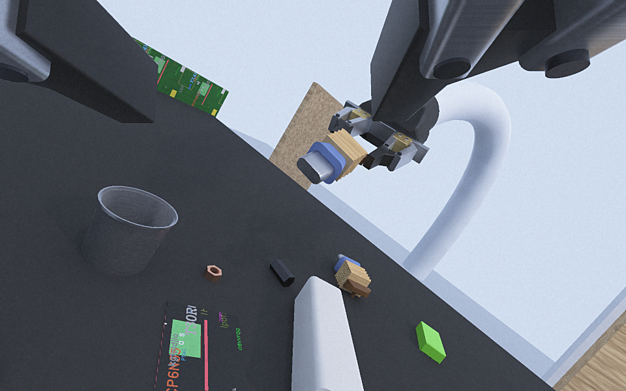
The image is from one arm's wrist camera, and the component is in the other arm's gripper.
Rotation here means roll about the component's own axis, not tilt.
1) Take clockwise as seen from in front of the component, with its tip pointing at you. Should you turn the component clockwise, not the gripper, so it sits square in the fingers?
no

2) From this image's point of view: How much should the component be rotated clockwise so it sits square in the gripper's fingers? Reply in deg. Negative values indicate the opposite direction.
-12

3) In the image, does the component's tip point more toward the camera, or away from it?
toward

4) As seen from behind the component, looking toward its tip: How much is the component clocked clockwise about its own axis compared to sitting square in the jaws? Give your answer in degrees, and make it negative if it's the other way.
-12
